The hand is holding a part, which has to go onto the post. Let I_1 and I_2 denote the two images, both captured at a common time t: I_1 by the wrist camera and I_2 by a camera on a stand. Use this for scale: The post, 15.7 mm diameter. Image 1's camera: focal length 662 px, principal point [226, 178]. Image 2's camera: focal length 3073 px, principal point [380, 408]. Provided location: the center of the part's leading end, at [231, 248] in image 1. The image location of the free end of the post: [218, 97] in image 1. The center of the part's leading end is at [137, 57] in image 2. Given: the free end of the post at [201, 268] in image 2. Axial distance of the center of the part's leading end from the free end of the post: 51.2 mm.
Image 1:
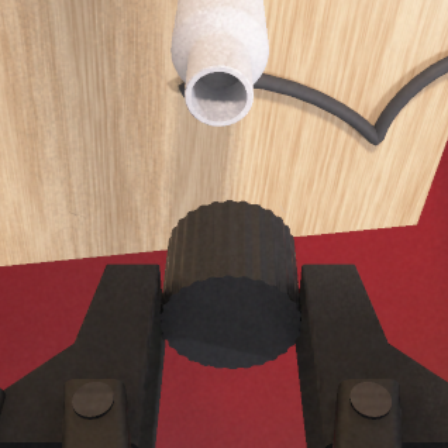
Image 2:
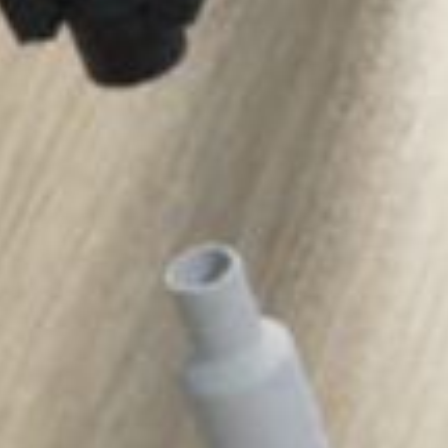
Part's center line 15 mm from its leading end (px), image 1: [230, 320]
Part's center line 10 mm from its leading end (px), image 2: [120, 14]
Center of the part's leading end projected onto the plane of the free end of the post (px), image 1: [230, 97]

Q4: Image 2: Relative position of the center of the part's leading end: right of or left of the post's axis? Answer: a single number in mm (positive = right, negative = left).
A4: 2
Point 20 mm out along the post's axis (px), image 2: [172, 188]

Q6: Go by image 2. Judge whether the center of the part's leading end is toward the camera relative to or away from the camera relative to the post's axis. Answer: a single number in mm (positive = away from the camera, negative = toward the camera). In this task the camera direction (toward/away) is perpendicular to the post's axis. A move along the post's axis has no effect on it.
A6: -1

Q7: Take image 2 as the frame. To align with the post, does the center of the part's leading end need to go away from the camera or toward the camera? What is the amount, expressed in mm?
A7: Away, 1 mm
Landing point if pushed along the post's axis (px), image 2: [212, 267]
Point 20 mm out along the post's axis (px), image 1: [217, 145]
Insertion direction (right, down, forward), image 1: [0.00, -0.58, 0.81]
